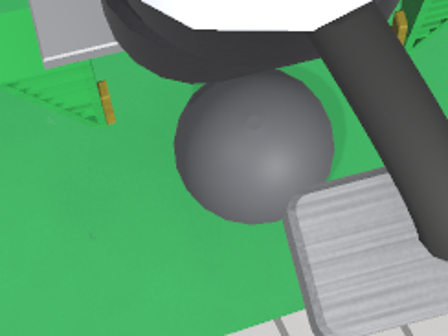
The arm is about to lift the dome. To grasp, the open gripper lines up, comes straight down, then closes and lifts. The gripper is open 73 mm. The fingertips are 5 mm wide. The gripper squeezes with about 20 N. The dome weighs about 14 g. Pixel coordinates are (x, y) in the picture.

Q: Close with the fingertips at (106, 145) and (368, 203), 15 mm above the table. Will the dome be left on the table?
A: Yes.
